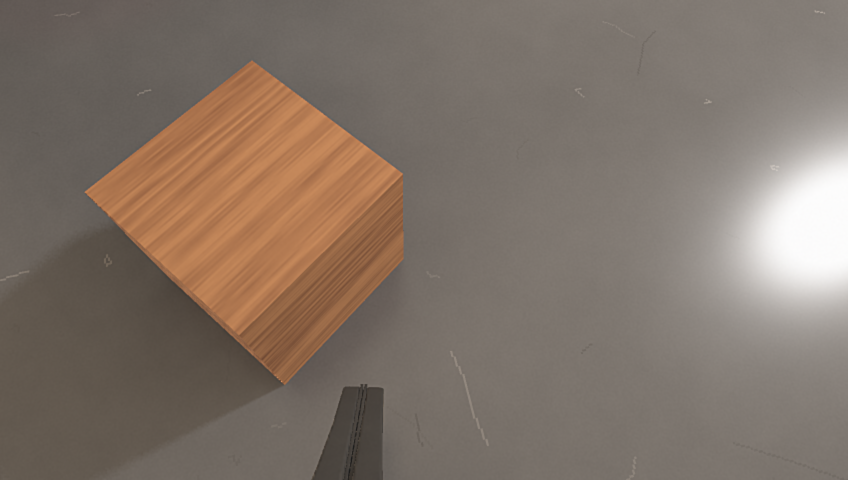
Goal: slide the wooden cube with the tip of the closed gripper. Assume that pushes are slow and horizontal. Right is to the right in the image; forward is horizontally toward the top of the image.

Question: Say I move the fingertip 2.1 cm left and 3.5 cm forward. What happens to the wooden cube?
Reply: It slides along with almost no turn.

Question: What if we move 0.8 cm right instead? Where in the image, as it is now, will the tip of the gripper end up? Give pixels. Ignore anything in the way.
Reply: [402, 398]

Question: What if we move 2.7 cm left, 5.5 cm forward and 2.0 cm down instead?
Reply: [281, 216]

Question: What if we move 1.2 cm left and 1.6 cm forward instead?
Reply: [316, 327]

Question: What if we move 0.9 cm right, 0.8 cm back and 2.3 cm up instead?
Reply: [406, 420]

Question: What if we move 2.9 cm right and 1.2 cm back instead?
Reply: [497, 459]

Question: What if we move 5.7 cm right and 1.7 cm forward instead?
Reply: [613, 326]
